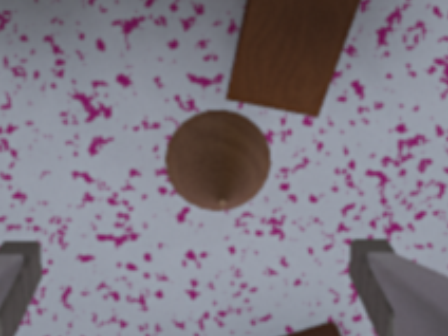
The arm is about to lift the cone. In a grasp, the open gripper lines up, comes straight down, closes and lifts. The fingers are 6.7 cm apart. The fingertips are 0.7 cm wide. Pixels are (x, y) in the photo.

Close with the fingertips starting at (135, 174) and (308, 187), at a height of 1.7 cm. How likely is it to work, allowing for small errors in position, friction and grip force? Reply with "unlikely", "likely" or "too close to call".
likely
